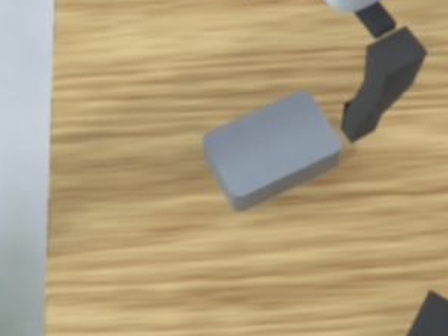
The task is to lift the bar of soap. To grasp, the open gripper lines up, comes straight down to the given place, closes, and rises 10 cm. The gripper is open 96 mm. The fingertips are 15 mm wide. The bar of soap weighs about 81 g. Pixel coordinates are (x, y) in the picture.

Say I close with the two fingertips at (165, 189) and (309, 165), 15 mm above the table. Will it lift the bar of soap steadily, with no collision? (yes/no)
no
